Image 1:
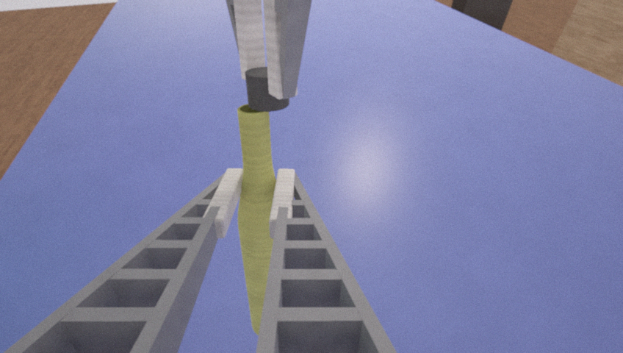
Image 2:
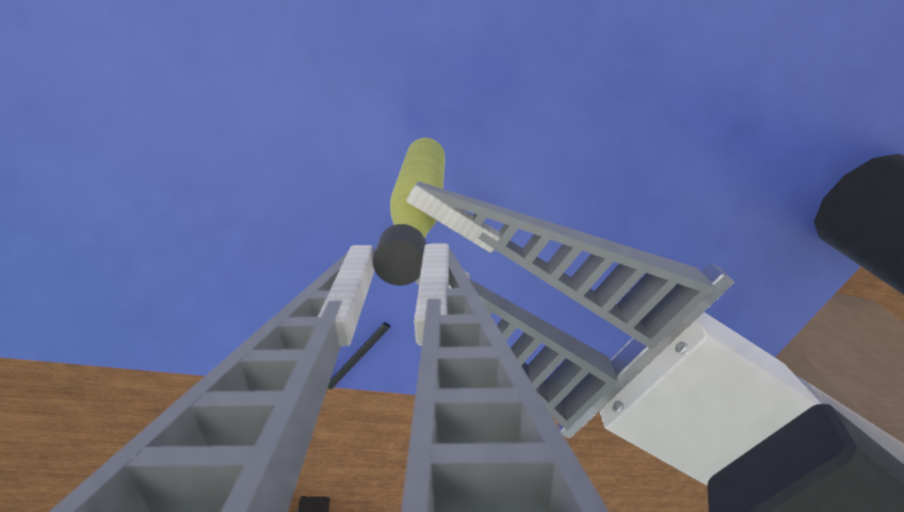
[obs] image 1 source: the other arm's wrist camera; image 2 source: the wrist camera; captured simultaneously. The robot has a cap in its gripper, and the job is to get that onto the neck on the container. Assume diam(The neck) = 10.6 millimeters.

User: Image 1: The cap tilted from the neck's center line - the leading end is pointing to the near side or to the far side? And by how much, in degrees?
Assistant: 0°
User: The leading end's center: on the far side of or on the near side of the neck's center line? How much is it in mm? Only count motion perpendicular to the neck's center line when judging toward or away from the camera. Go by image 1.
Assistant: 2 mm to the far side
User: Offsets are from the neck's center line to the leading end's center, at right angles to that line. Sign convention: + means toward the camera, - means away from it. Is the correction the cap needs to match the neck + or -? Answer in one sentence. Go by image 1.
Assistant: The correction is +.
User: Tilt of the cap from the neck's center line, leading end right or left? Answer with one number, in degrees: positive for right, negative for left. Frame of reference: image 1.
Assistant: +1
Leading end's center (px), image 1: (269, 104)
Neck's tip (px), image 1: (253, 108)
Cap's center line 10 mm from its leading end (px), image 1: (267, 75)
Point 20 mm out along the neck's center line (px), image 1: (247, 44)
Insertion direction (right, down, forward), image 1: [-0.02, 0.84, 0.54]
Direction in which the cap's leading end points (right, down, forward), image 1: [-0.01, 0.85, 0.53]
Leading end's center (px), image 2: (402, 245)
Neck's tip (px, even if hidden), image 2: (404, 263)
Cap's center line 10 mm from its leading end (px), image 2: (398, 261)
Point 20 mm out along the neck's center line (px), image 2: (396, 299)
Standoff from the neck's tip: 0 mm
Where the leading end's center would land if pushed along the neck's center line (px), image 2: (402, 245)
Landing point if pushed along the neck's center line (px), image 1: (269, 105)
